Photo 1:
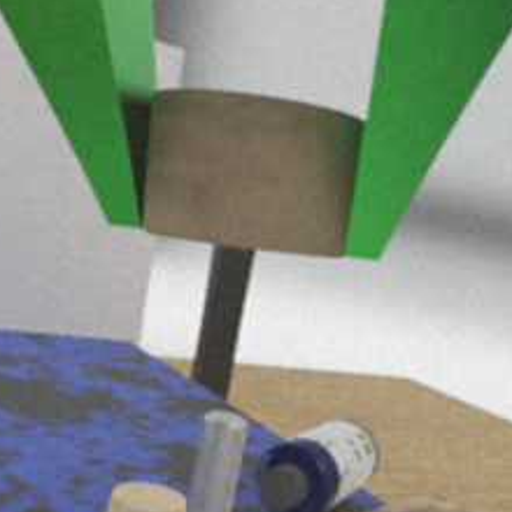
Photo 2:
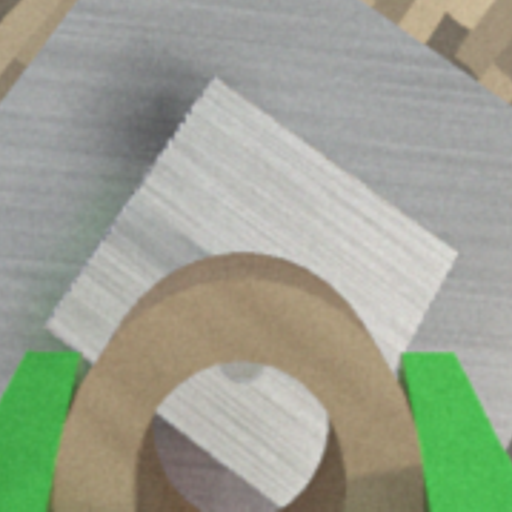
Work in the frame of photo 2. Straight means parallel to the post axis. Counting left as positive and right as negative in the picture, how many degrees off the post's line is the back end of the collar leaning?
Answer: 4°

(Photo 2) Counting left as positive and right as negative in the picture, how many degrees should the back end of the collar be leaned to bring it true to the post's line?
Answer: -4°

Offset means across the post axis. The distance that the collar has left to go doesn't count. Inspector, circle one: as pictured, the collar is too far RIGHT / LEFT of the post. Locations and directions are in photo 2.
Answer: Left

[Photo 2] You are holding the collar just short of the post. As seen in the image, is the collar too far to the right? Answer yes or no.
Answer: No

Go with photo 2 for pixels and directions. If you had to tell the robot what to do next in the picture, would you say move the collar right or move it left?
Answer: I'd say move it right.
